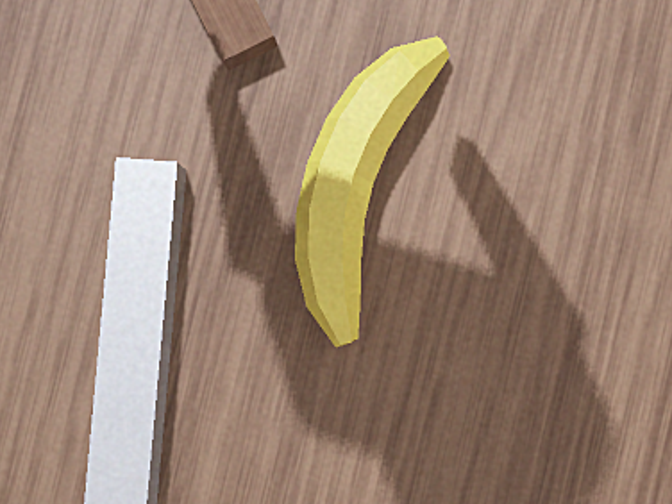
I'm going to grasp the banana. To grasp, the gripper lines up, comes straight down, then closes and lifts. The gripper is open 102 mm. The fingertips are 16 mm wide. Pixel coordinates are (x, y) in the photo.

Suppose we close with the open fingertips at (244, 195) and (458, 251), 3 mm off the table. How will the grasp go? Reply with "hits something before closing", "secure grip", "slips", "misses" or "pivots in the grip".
secure grip
